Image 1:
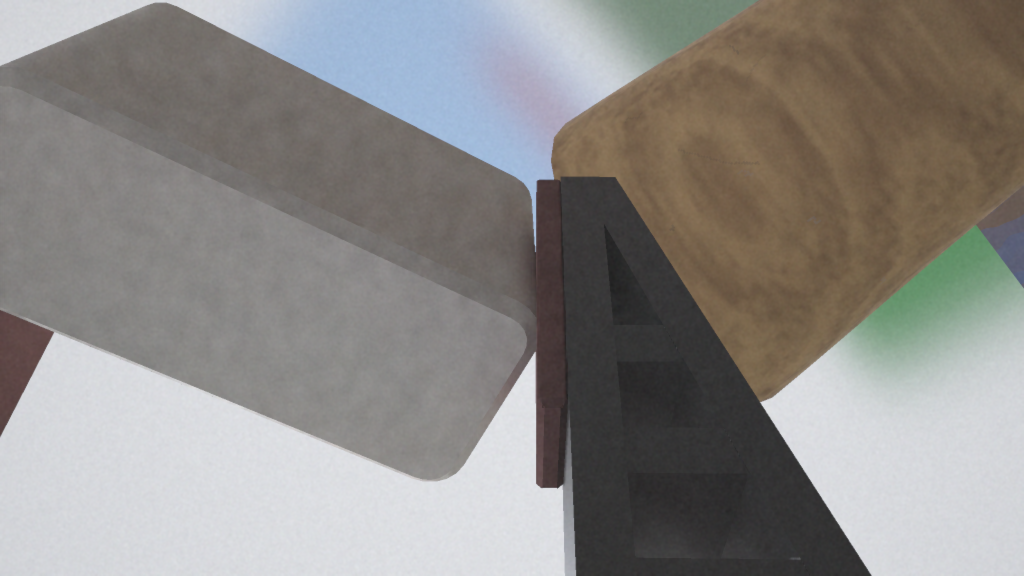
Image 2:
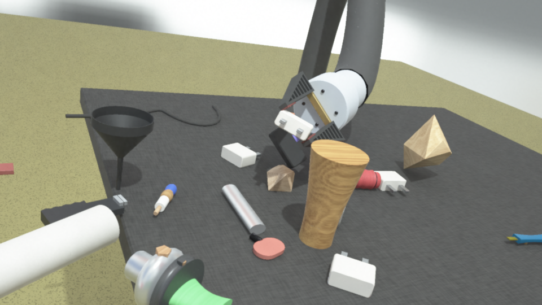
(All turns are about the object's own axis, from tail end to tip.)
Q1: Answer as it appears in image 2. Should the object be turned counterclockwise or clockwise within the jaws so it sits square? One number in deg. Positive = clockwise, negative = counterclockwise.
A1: +28
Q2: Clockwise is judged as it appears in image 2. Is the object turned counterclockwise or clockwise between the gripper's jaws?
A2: Counterclockwise
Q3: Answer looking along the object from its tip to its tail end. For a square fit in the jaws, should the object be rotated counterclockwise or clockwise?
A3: Clockwise
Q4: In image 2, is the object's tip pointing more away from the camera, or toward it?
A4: Toward
